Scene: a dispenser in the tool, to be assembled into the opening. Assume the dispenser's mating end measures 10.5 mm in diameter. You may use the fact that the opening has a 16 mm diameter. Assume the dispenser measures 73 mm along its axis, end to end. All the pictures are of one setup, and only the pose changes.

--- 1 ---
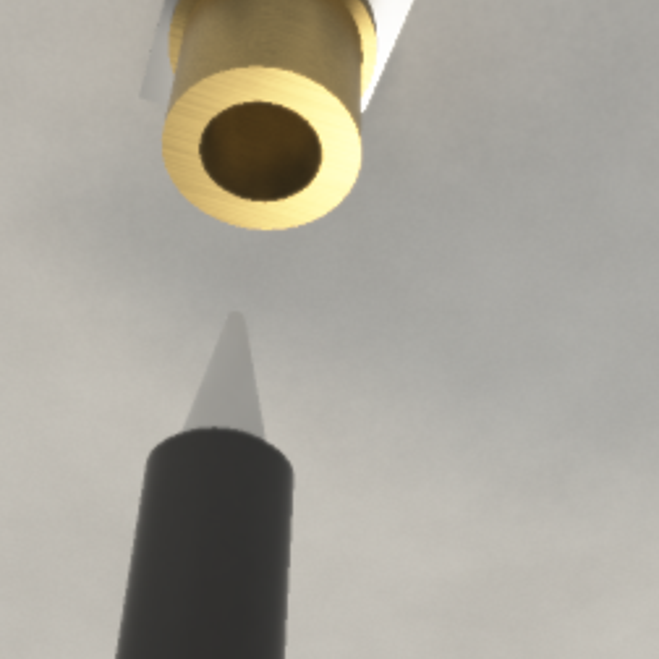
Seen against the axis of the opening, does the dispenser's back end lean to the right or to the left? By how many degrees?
Right, 1 degree
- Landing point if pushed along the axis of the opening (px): [252, 182]

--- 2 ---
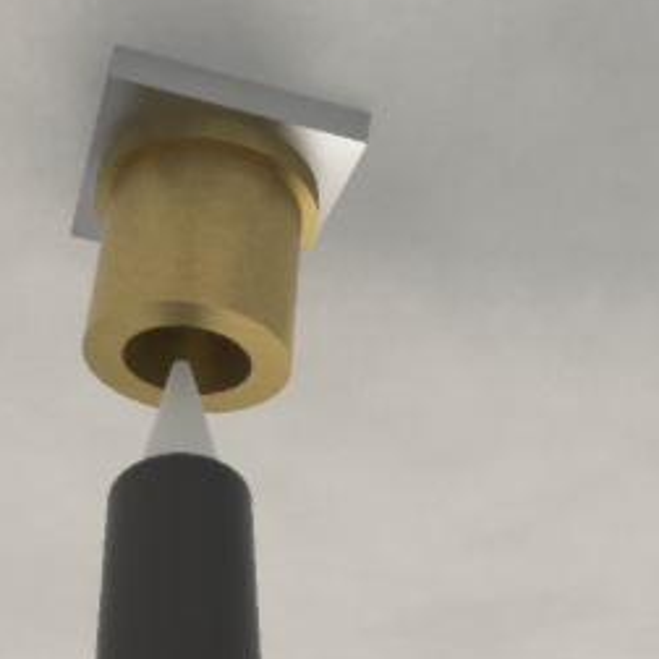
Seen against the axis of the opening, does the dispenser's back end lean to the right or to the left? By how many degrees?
Right, 4 degrees
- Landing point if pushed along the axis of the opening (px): [181, 363]

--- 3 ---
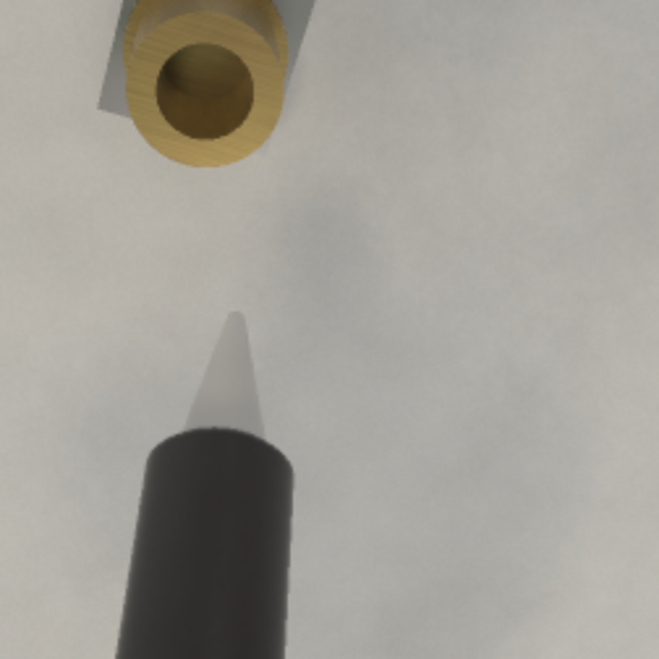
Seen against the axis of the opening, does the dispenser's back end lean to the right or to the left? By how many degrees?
Left, 5 degrees
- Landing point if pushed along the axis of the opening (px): [229, 136]

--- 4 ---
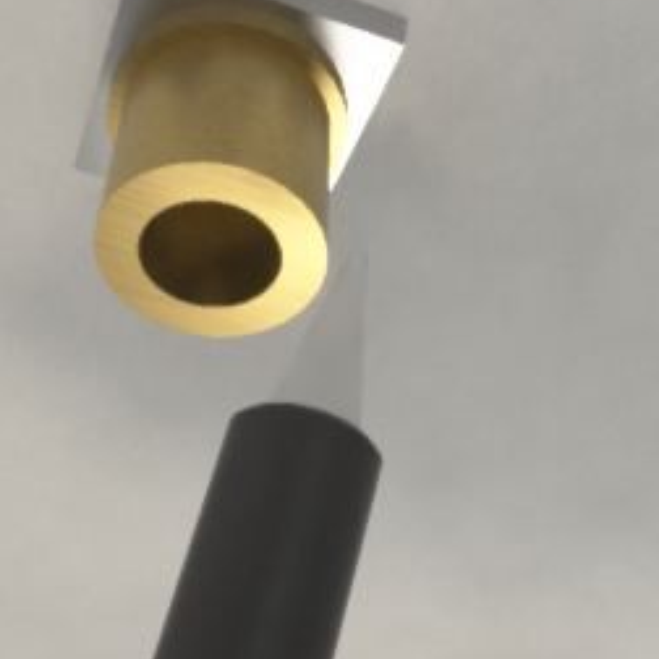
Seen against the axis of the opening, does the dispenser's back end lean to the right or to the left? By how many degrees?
Left, 12 degrees
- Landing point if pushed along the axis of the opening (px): [359, 241]

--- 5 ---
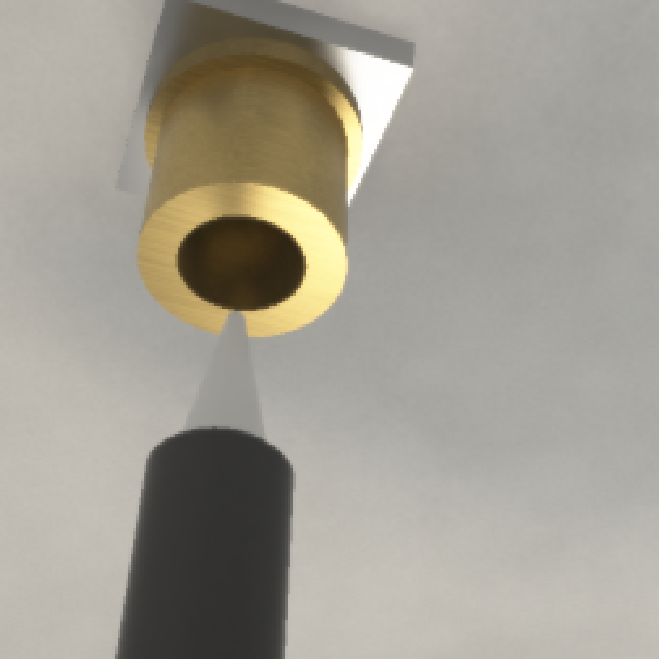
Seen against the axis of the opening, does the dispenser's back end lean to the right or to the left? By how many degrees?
0 degrees
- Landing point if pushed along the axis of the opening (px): [241, 265]
